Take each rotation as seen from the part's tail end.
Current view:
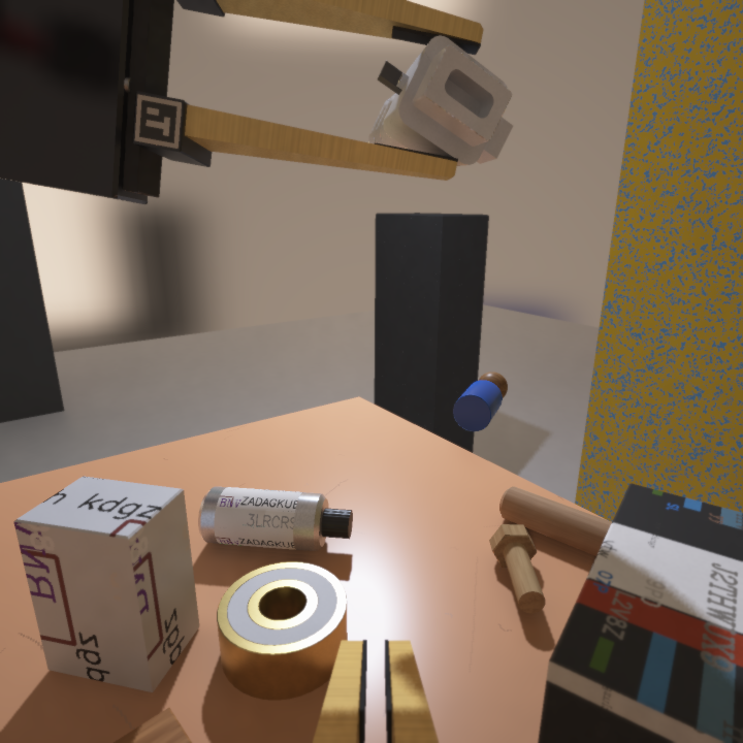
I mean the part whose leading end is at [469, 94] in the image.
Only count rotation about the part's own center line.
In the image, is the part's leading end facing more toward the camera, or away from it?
toward
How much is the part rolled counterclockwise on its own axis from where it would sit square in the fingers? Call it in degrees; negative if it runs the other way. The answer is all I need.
18
